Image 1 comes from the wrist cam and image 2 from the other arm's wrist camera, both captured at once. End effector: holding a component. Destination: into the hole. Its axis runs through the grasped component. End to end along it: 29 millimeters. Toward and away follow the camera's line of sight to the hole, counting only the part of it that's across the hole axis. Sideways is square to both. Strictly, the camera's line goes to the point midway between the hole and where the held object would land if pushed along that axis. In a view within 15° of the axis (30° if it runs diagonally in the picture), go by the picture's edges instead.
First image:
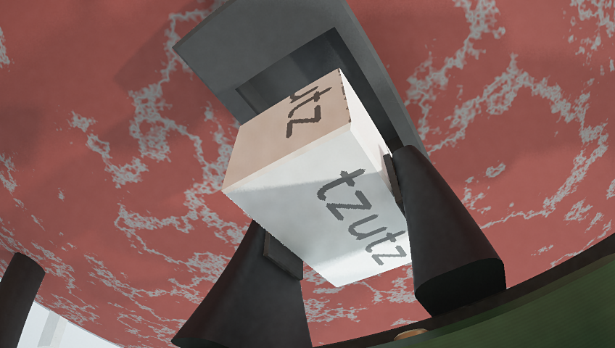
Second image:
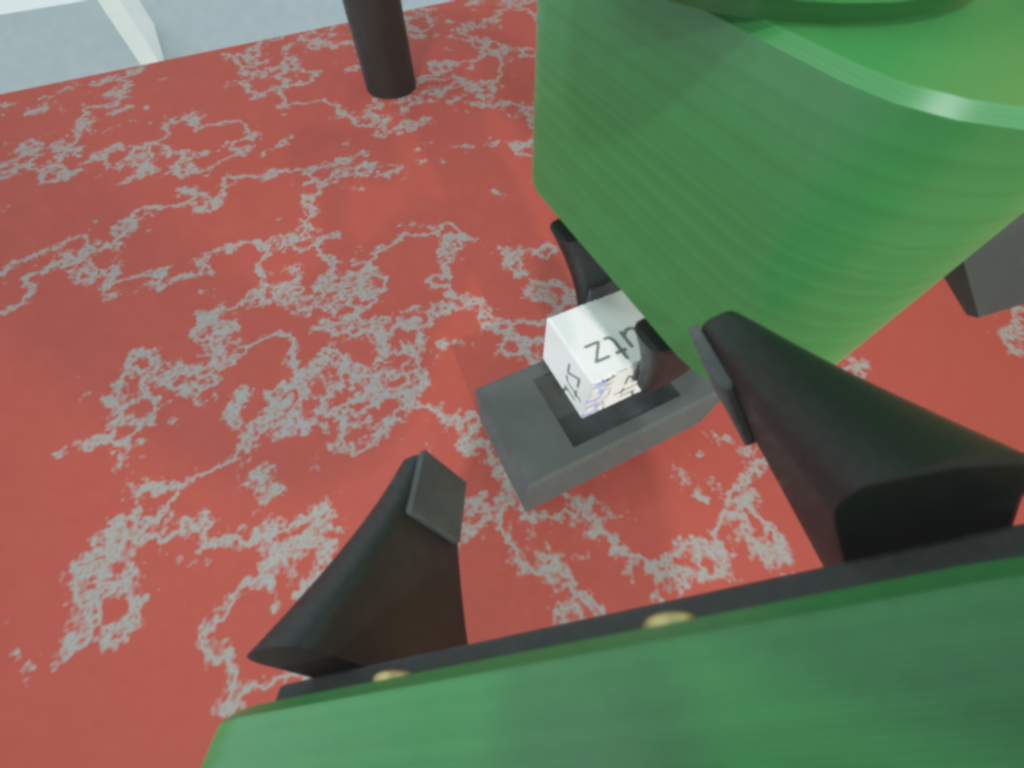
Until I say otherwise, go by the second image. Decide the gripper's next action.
It's lined up and straight, so slide it straight in.
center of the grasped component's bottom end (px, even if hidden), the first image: (335, 159)
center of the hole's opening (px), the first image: (329, 122)
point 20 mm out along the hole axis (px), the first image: (332, 155)
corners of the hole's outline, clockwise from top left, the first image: (234, 89), (334, 26), (408, 154), (324, 192)
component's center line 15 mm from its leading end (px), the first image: (338, 192)
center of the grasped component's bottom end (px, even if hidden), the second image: (613, 364)
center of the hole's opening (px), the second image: (605, 387)
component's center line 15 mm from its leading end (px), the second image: (620, 345)
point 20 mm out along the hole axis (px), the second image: (613, 365)
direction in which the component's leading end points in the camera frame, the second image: [0.00, 0.51, 0.86]
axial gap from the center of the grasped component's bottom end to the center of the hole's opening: 21.5 mm
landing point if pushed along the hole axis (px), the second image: (604, 388)
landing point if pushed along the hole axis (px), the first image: (331, 123)
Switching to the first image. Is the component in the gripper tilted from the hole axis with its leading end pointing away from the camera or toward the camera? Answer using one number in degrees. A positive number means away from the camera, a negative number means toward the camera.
0
